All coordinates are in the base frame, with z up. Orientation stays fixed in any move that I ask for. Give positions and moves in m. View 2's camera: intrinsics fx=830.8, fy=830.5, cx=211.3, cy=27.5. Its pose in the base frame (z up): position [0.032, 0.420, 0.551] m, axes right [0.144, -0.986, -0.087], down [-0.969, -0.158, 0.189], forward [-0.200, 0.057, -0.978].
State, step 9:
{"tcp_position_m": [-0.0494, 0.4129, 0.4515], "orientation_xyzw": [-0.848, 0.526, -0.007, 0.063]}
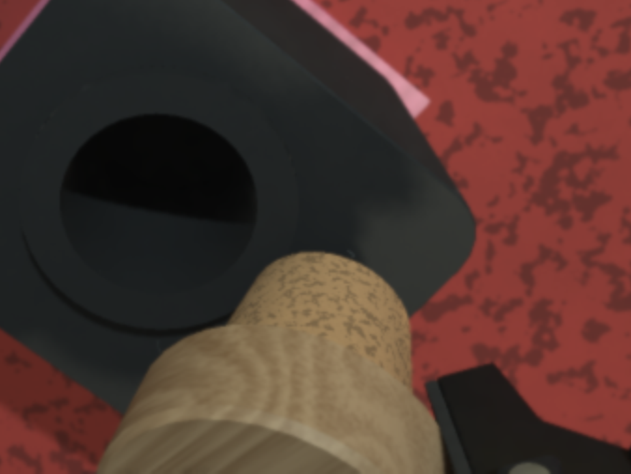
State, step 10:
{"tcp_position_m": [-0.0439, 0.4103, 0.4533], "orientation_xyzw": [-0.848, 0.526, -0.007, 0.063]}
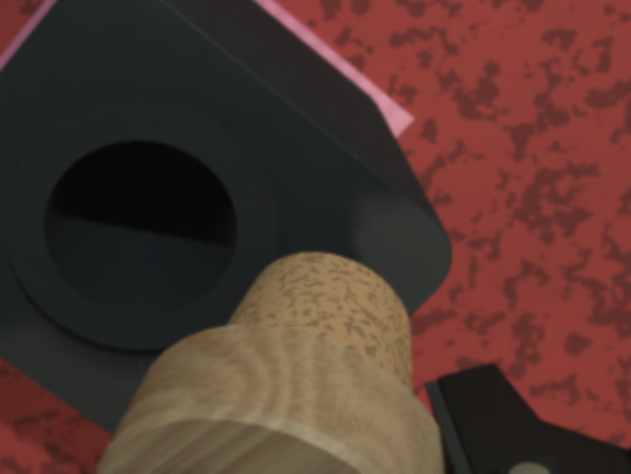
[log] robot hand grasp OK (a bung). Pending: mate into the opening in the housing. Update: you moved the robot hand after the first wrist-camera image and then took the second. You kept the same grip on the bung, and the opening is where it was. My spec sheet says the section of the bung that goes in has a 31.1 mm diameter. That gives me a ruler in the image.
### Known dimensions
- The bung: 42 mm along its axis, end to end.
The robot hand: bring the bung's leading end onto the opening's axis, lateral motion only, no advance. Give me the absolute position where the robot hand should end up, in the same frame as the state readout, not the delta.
[-0.0355, 0.4420, 0.4565]
